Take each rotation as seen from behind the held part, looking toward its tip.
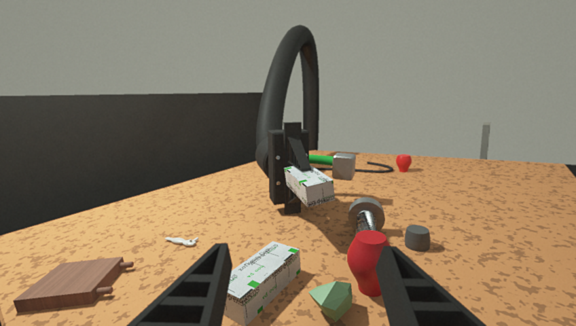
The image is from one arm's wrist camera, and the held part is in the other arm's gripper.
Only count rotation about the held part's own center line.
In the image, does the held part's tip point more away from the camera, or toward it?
Toward
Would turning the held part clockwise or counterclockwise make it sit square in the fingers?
Counterclockwise
